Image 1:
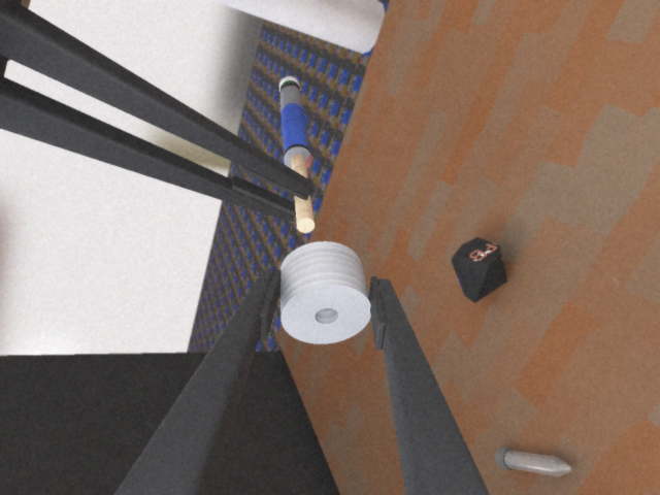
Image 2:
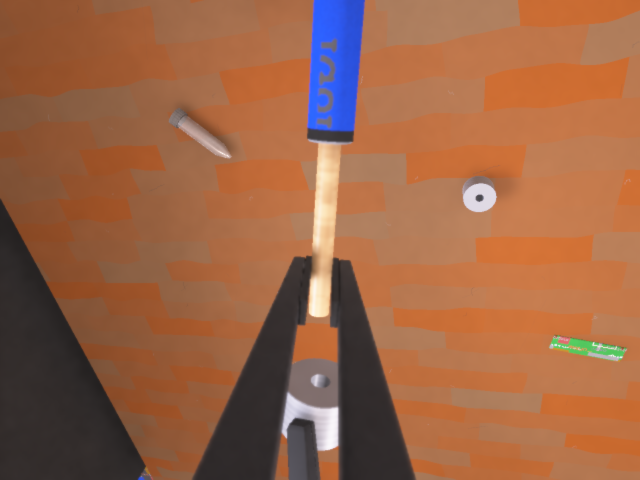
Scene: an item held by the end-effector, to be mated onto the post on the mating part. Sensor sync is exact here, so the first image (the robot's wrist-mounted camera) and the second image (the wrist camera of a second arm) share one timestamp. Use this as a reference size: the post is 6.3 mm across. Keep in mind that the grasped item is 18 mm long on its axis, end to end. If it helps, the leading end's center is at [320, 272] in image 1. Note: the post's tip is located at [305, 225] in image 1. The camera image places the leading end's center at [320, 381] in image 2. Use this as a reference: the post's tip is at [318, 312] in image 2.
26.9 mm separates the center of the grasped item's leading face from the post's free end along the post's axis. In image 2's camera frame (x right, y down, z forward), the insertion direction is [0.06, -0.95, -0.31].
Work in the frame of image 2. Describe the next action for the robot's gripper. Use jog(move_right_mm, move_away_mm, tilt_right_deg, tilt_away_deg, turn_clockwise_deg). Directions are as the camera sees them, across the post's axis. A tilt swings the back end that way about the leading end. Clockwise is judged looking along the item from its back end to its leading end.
jog(-2.1, -2.1, 4, -2, 0)
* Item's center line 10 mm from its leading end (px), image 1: [324, 296]
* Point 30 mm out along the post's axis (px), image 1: [312, 281]
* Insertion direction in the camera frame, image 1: [-0.11, -0.60, 0.79]
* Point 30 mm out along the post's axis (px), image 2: [313, 392]
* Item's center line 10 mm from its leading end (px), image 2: [317, 404]
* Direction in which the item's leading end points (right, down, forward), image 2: [0.13, -0.93, -0.35]
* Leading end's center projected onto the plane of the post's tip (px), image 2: [325, 309]
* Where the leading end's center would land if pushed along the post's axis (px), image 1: [313, 223]
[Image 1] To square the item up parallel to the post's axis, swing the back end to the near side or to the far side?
Near side
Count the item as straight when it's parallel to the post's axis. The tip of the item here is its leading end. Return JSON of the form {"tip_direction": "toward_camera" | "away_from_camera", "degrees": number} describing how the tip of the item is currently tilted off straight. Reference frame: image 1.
{"tip_direction": "toward_camera", "degrees": 5}
